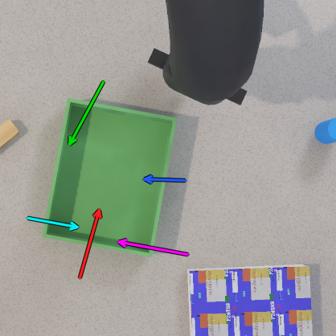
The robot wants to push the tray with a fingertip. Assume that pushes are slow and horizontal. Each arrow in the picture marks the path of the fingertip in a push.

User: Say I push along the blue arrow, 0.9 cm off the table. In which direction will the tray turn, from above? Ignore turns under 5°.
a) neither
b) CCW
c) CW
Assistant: a

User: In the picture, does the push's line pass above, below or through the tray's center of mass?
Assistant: Through it

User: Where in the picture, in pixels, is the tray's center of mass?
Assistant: (109, 177)

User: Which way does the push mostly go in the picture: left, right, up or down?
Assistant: left
